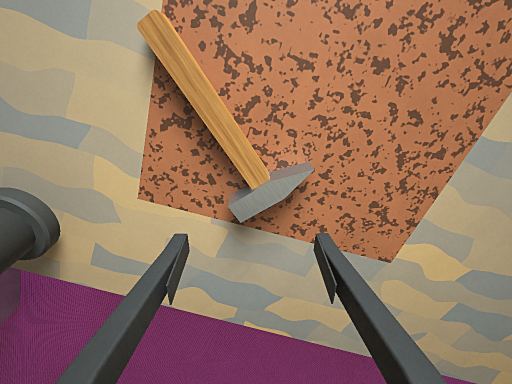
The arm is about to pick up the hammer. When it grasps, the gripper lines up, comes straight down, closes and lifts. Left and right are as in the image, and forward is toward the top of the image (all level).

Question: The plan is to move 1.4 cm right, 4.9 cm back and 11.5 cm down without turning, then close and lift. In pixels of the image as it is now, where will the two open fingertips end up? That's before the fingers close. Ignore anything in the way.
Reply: [227, 214] and [299, 214]

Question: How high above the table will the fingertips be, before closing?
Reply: 1.0 cm

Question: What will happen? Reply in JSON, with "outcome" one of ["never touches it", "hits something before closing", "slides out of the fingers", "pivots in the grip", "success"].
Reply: {"outcome": "slides out of the fingers"}
